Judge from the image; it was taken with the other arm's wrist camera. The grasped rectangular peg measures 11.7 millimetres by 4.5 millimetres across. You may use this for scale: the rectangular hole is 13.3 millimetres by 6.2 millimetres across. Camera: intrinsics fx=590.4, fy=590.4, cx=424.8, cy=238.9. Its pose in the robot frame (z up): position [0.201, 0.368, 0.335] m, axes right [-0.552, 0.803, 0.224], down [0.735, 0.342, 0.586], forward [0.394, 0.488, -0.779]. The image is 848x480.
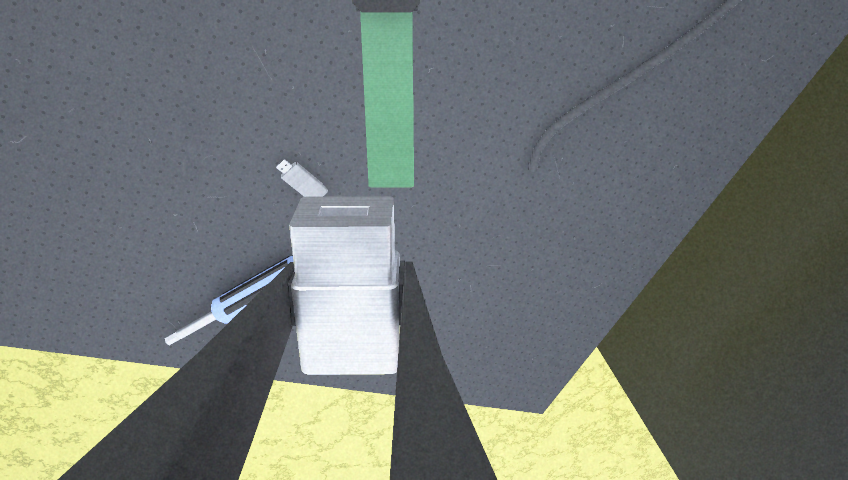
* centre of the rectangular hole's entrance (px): [343, 210]
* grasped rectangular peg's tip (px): [391, 185]
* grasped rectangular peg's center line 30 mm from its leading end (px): [388, 68]
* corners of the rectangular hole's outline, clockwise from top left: [321, 206], [368, 206], [366, 215], [318, 215]
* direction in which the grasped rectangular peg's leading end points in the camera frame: [0.00, 0.89, 0.46]
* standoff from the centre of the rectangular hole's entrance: 11.5 mm
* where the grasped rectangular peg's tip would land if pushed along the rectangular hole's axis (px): [392, 224]

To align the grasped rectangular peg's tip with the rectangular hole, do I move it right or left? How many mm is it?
left, 13.3 mm

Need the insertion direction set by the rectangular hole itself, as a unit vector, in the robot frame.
[0.83, 0.53, 0.16]

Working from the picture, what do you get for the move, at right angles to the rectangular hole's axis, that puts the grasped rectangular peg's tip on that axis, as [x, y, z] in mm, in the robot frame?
[8.0, -9.1, -11.7]

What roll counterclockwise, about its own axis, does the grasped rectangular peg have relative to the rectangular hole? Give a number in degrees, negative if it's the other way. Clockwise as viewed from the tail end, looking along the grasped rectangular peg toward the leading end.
0

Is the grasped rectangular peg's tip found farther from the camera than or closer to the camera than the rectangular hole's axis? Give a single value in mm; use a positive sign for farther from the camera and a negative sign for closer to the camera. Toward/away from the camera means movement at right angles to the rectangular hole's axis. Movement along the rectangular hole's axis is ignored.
-10.3
